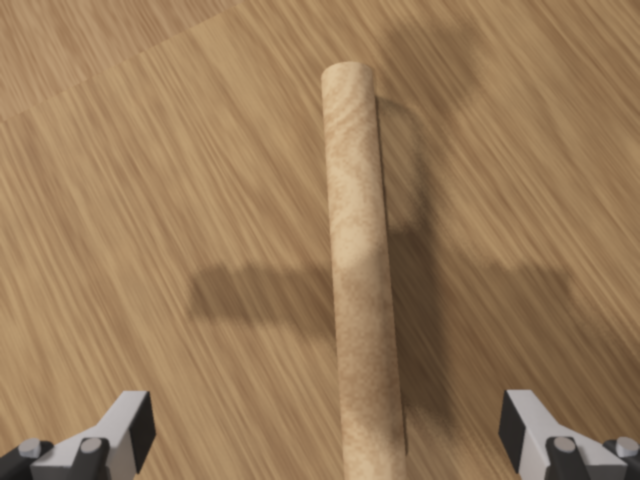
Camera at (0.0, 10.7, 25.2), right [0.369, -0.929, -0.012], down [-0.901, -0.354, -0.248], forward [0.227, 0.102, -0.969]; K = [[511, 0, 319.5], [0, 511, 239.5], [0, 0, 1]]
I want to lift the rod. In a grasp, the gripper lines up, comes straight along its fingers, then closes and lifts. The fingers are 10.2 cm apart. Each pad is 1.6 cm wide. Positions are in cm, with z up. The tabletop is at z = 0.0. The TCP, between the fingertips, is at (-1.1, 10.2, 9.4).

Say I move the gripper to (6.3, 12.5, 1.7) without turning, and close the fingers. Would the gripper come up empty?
No.

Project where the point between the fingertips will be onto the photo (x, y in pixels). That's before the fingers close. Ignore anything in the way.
(340, 230)

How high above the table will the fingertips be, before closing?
1.7 cm
